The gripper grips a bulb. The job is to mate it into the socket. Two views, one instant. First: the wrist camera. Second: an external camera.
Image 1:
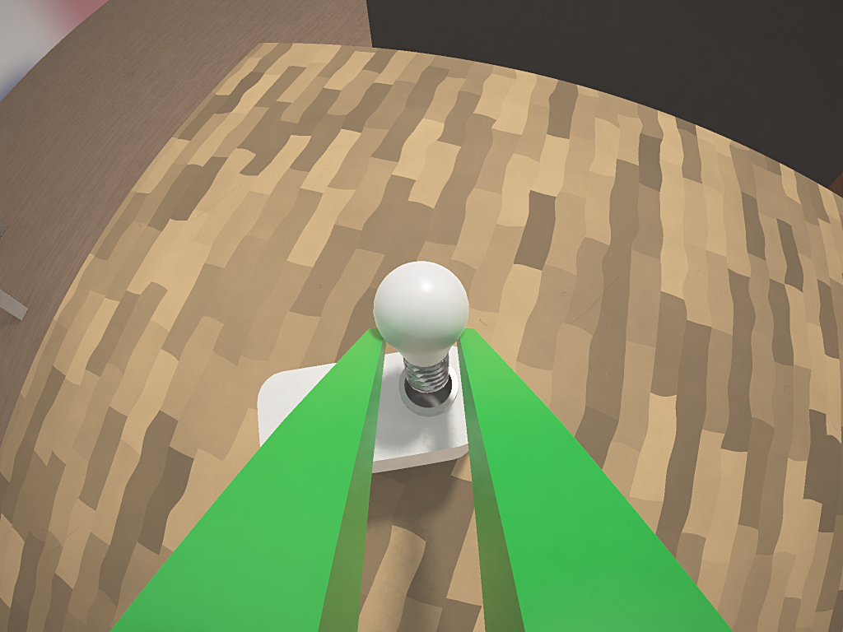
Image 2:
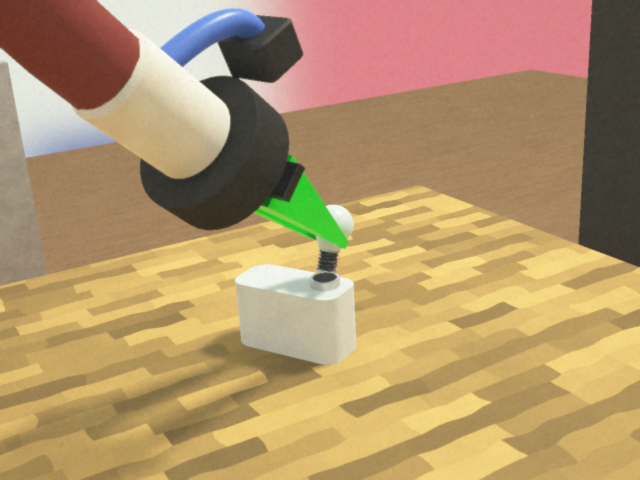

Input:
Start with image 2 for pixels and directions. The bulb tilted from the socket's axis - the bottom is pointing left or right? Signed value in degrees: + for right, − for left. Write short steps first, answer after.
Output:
Bottom at [326, 271]
30 mm back along its center line: [333, 224]
If it were straight, that would be at [323, 227]
The difference has a component of 9.8 px right
At about 1.6 px/mm, that's 9.8 / 1.6 = 6.1 mm
Its upper end leans asin(6.1 / 30) = 12° that way, so its bottom points left
Final answer: -12

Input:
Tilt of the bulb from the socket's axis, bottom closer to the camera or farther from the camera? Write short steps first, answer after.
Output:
If it were straight, the bulb would be seen about 67° from end-on
It's seen about 84° from end-on
Its upper end leans 84 - 67 = 17° farther from the camera, so its bottom points closer to the camera
Final answer: Closer

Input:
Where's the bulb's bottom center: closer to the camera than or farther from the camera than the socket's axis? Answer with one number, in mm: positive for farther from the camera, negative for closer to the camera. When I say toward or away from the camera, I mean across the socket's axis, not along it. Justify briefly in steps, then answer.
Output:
Image 2: bottom at [326, 271], socket at [324, 277]
Image 1: bottom at [428, 376], socket at [428, 384]
Let g be the gap along the axis, d the offset away from image 2's camera, and s the offset to the right in image 2
s ≈ 1.2 mm
In image 2 it looks 3.6 mm out along the axis: 0.92 g + 0.39 d = 3.6
In image 1 it looks 2.6 mm out along the axis: 0.27 g + 0.76 d + 0.59 s = 2.6
Solving: g = 3.4 mm, d = 1.3 mm
Final answer: 1.3
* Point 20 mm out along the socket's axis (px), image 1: [426, 365]
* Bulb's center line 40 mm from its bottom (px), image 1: [418, 280]
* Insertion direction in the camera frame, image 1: [0.04, 0.41, 0.91]
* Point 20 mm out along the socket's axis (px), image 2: [322, 248]
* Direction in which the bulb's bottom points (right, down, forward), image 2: [-0.15, 0.99, 0.07]
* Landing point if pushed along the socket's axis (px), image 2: [326, 276]
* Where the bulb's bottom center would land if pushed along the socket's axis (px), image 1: [428, 378]

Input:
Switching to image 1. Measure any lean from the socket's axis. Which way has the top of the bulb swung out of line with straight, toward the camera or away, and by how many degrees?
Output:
Away from the camera, 21°
